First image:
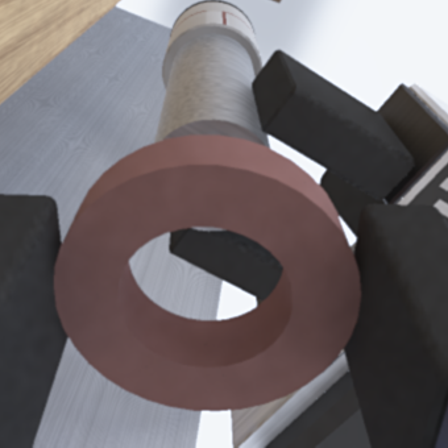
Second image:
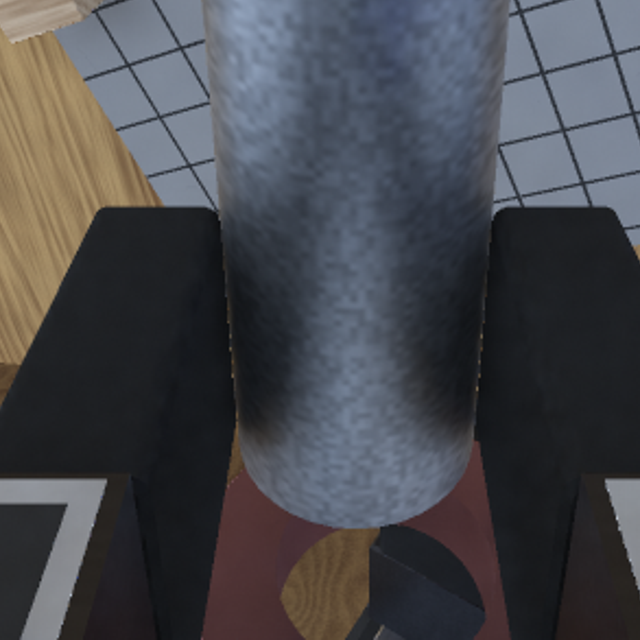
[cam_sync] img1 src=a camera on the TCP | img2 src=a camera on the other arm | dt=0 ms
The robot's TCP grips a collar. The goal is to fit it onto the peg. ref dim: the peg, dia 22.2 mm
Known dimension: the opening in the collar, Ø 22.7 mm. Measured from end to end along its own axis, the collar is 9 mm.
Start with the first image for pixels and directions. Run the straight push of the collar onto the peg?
No. Swing the collar's rear end 2° away from the camera, pivoting on its leading end. Move the collar 1 mm right and 3 mm towards the camera. Then slide it straight on.
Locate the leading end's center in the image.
(206,258)
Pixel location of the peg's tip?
(211,178)
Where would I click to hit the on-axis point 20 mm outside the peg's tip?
(210,249)
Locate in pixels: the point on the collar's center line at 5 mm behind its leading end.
(205,281)
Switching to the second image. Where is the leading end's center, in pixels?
(385,562)
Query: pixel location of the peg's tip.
(356,426)
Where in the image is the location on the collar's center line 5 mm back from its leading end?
(383,591)
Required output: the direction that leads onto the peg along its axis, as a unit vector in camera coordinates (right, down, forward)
[0.00, -0.89, -0.46]
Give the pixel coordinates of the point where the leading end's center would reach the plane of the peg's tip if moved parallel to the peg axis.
(388,436)
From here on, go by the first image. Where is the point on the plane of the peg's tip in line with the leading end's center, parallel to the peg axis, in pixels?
(207,193)
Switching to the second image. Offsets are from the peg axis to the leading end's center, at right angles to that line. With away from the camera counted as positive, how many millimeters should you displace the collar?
1 mm
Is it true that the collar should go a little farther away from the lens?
Yes
